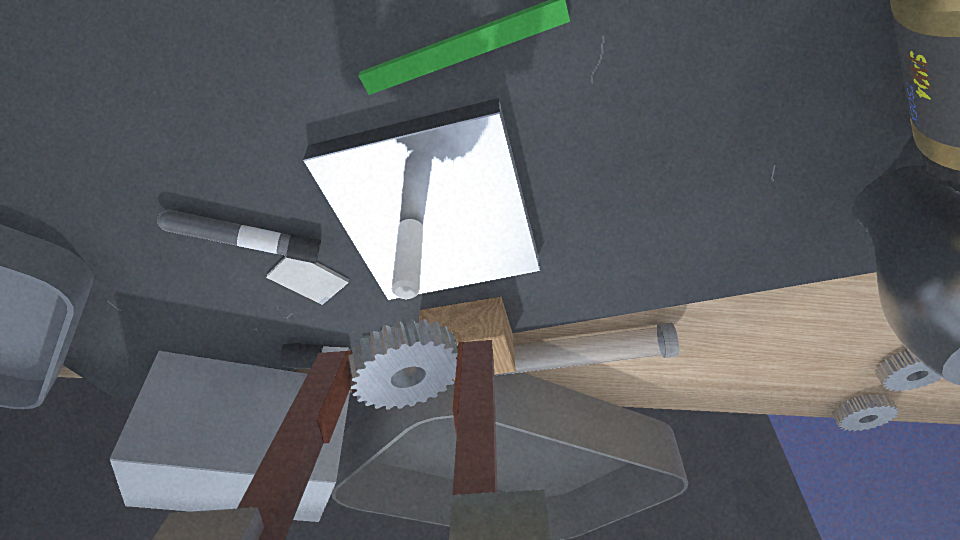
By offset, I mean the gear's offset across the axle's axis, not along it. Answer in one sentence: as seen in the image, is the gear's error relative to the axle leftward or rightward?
Its error is rightward.

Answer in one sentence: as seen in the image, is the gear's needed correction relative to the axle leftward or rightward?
Its needed correction is leftward.

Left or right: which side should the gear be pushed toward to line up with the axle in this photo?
left

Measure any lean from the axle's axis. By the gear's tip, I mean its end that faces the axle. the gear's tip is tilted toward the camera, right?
no

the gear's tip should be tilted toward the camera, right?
yes

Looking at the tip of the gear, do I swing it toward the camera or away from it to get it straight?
Toward

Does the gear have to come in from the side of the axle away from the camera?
Yes

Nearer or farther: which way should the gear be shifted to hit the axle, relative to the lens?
Nearer

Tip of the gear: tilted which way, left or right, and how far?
15° to the left
